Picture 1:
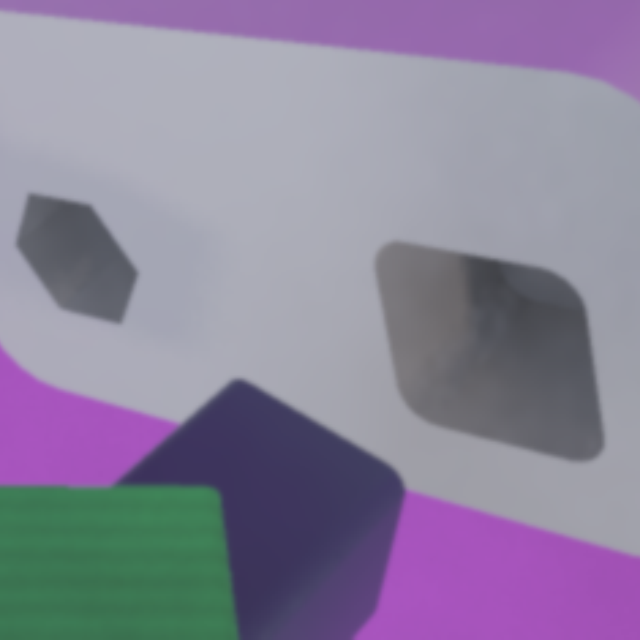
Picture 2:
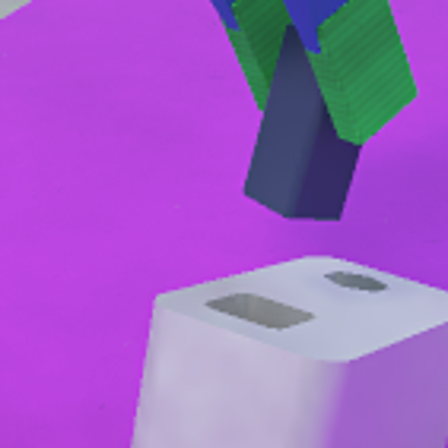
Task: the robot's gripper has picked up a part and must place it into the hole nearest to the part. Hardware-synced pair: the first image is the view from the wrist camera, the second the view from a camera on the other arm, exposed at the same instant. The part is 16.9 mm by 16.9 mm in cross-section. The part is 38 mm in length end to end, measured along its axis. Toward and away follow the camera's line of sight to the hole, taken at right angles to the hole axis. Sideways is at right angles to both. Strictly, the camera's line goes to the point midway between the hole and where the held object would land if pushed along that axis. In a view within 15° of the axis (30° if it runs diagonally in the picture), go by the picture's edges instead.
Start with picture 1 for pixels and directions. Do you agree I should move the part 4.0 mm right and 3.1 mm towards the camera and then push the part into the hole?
Not yet. Tilt the part's tail end 3.2° right and 4.1° away from the camera, pivoting on its tip. Turn it 18.8° counterclockwise, as seen from its tail end. Then make that move, and guide it straight in.
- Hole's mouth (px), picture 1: (486, 350)
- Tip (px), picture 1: (301, 496)
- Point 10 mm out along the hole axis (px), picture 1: (433, 417)
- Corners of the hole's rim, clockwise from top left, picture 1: (367, 235), (581, 274), (609, 471), (402, 417)
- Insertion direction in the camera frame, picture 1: [0.62, -0.42, 0.66]
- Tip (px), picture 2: (291, 206)
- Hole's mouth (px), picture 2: (260, 310)
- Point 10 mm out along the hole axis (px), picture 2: (268, 267)
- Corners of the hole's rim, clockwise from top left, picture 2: (198, 304), (245, 291), (321, 316), (277, 331)
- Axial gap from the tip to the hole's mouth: 23.1 mm
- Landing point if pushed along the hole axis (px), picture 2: (271, 307)
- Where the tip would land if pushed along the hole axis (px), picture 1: (435, 339)

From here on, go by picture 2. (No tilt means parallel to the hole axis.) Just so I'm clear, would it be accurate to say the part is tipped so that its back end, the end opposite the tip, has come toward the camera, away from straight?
Yes

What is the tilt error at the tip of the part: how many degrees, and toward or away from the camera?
2.3° away from the camera

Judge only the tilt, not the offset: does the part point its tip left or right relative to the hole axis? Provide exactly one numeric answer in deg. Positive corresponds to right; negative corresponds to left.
-4.7

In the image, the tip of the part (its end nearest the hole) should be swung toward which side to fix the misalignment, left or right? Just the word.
right
